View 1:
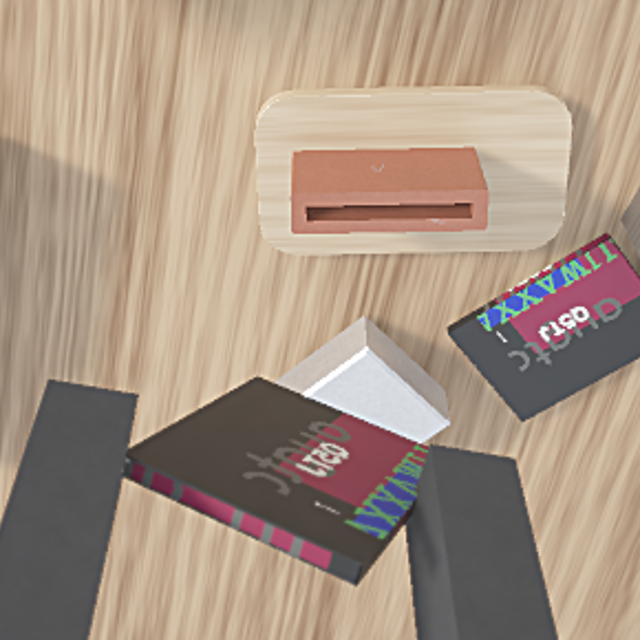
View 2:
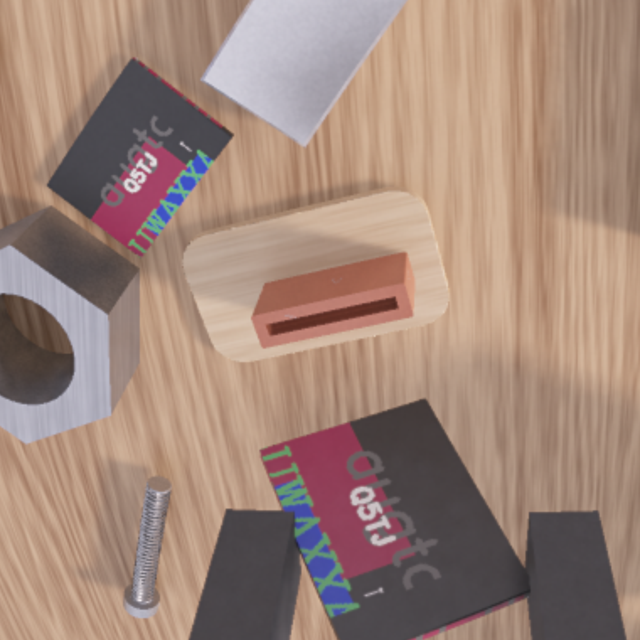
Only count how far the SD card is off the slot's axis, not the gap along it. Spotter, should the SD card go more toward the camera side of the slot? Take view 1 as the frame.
Yes
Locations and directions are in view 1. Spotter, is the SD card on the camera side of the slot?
No
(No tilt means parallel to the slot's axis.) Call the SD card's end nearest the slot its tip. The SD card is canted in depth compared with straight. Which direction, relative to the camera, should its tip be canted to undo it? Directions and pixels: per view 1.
Toward the camera
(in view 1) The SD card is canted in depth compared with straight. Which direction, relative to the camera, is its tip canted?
Away from the camera
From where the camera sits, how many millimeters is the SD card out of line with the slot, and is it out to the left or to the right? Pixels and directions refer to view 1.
7.6 mm, to the left
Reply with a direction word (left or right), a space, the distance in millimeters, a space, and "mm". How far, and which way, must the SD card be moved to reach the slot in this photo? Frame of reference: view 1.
right 7.6 mm
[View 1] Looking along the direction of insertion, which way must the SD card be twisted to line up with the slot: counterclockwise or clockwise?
counterclockwise
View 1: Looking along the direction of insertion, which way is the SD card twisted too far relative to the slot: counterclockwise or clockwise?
clockwise
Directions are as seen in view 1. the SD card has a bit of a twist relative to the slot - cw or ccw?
cw
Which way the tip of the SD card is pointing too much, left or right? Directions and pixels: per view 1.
It points too much to the right.
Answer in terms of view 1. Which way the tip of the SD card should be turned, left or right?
It should be turned to the left.
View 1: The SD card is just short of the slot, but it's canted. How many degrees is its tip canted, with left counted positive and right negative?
-18°
